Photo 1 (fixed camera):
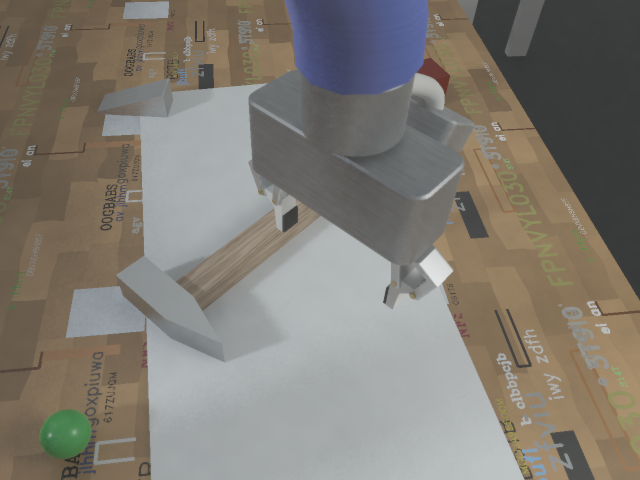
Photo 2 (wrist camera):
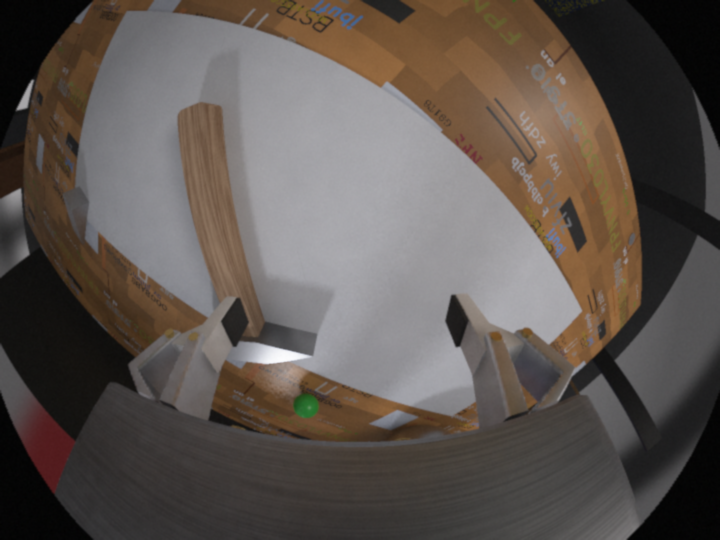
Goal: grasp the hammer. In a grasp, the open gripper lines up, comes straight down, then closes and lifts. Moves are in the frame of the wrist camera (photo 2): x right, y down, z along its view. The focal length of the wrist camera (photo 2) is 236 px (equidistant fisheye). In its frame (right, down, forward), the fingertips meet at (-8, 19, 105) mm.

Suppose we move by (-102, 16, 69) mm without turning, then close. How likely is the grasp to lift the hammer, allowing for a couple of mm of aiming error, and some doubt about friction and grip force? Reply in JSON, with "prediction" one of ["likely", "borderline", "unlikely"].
{"prediction": "unlikely"}

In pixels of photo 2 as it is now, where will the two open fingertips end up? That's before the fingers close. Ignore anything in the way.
(187, 309) and (281, 314)

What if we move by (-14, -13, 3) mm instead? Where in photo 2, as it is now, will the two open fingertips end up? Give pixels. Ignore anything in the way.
(223, 282) and (417, 279)

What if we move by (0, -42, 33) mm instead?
(269, 234) and (427, 230)

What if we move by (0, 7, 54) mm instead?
(280, 308) and (419, 306)
